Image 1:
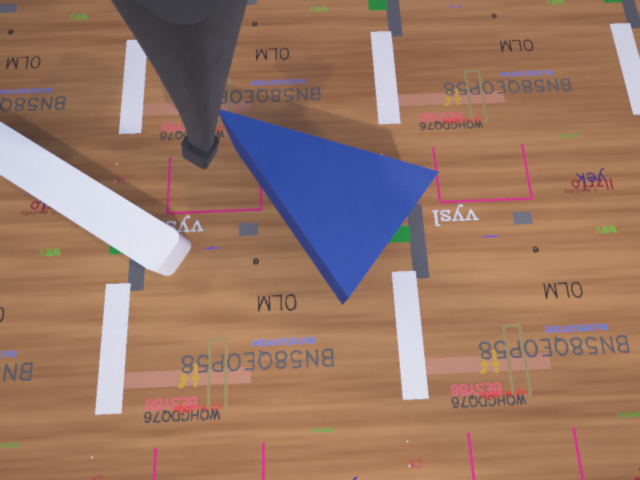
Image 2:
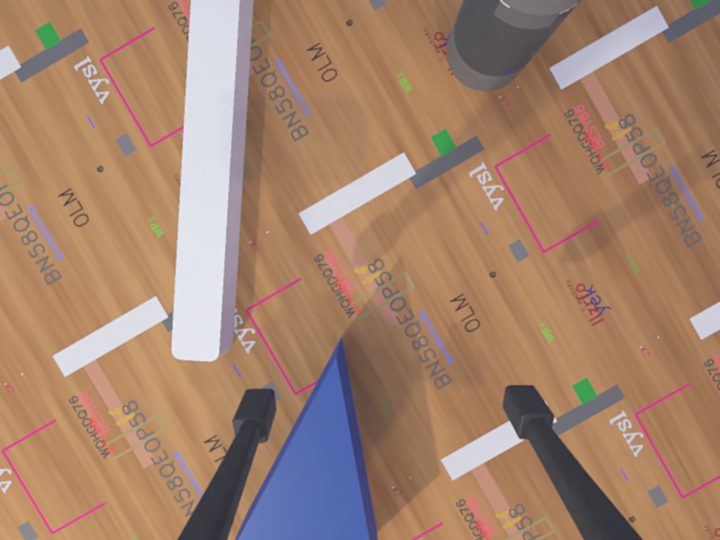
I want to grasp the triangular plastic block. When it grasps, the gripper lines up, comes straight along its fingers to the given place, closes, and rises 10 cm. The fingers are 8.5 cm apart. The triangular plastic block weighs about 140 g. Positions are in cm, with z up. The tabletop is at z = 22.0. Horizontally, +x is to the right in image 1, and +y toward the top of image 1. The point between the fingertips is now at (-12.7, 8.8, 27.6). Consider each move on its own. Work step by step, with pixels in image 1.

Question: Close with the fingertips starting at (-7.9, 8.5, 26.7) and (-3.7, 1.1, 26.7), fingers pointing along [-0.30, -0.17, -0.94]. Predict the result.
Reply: Open fingertips: (361, 84) and (465, 238)
Their height above the table: 4.7 cm
Way in: clear.
Between the pads: nothing. They close 0.3 cm short of it.
Answer: The fingers miss it, and close on air.

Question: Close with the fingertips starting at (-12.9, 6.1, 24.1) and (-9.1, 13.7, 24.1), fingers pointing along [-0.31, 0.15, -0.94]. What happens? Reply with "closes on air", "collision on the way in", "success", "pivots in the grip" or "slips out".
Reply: Open fingertips: (259, 156) and (332, 32)
Their height above the table: 2.1 cm
Way in: a finger hits the triangular plastic block at (267, 165).
Answer: collision on the way in
